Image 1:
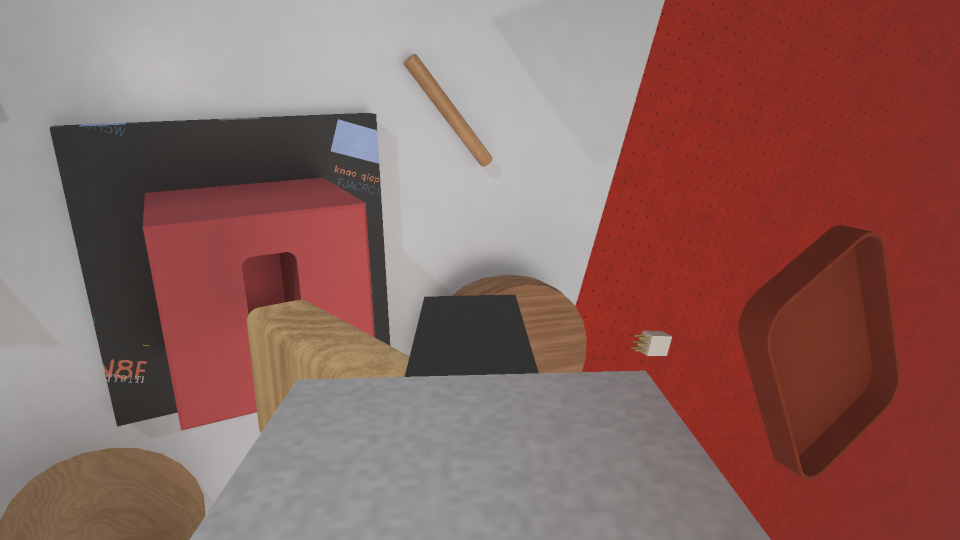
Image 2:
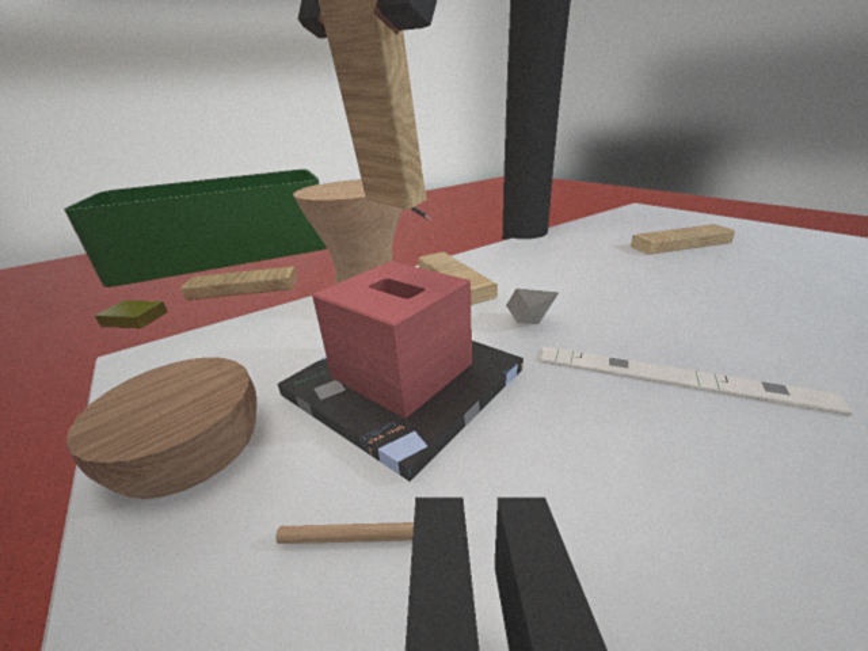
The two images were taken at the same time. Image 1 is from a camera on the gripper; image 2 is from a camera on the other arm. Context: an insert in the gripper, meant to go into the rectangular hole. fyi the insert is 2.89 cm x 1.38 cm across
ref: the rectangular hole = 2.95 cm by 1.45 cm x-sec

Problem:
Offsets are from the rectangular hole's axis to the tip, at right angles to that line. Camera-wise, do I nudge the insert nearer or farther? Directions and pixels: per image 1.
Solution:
farther
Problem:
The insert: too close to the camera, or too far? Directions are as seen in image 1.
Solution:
Too close
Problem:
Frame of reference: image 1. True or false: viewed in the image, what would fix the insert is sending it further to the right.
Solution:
True
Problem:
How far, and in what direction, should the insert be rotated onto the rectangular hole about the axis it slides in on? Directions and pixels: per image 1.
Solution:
2 degrees counterclockwise
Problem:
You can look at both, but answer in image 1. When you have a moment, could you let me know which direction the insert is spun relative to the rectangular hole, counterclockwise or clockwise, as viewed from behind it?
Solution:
Clockwise
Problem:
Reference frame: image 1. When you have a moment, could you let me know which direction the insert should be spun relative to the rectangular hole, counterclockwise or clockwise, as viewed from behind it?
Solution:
Counterclockwise
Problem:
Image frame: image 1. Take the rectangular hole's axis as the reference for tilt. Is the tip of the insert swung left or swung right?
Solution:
It's swung left.
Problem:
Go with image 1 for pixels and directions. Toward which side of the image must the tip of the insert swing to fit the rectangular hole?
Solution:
Right
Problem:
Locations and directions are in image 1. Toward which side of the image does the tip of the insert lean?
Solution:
Left
